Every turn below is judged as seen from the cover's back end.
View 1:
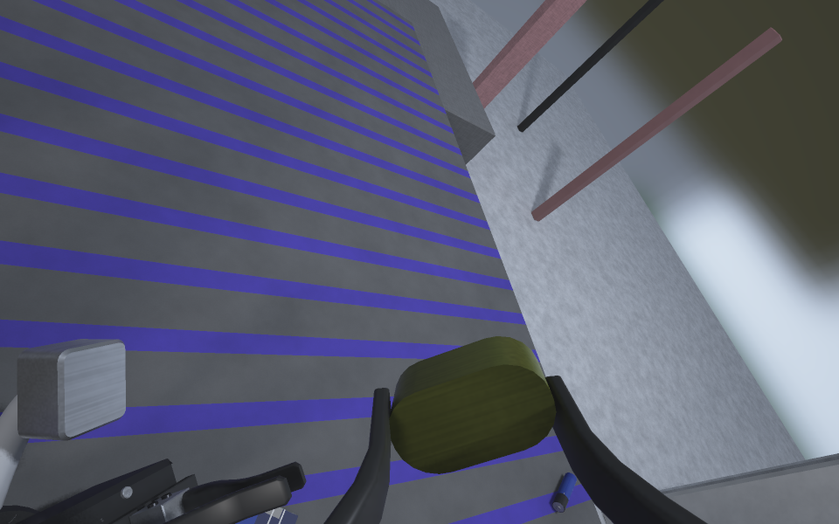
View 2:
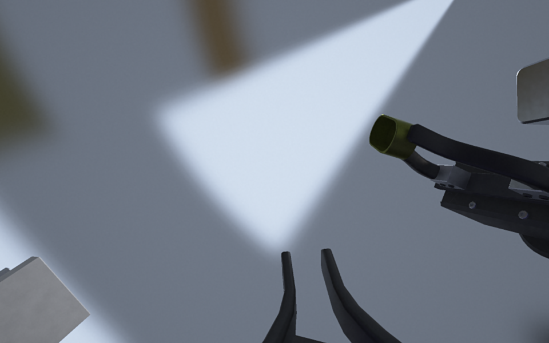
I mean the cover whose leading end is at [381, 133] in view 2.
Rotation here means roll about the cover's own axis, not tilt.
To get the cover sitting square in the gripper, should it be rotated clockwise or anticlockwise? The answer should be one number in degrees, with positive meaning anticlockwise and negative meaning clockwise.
-19
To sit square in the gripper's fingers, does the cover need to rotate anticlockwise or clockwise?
clockwise
